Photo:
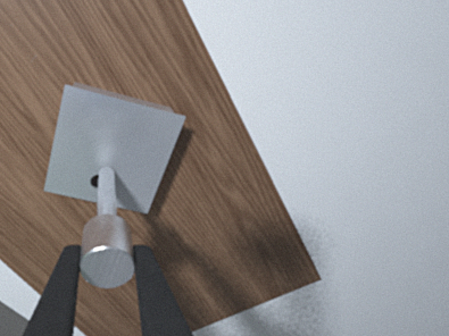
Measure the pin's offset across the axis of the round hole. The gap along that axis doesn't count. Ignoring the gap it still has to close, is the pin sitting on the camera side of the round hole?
Yes
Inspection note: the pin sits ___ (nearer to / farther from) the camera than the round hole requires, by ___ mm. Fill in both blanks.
Nearer to, 7.1 mm
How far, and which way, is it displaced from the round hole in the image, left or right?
5.3 mm right
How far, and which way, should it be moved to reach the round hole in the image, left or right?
5.3 mm left
